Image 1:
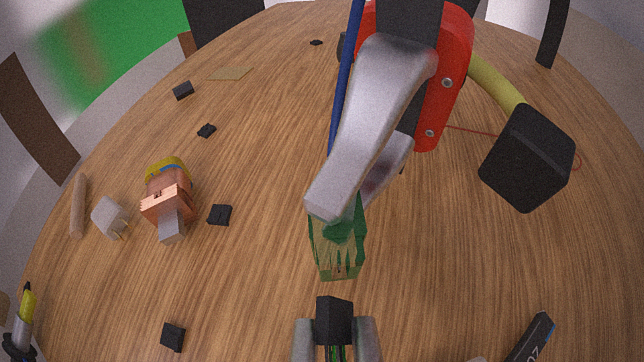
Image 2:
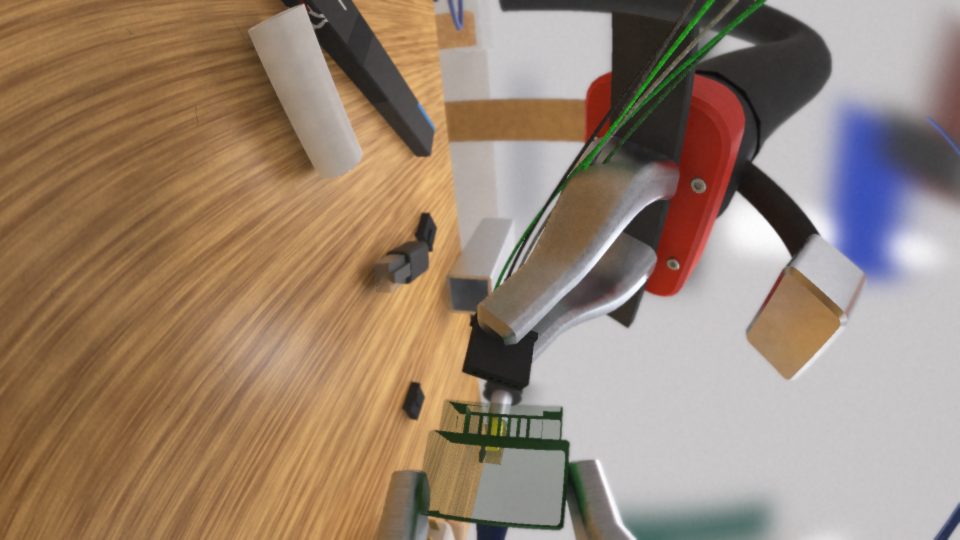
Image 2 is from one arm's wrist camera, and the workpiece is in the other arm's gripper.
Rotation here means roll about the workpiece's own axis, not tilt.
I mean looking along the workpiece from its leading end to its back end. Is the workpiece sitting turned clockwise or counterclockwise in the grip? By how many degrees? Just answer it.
31 degrees clockwise
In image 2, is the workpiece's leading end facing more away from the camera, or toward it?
toward
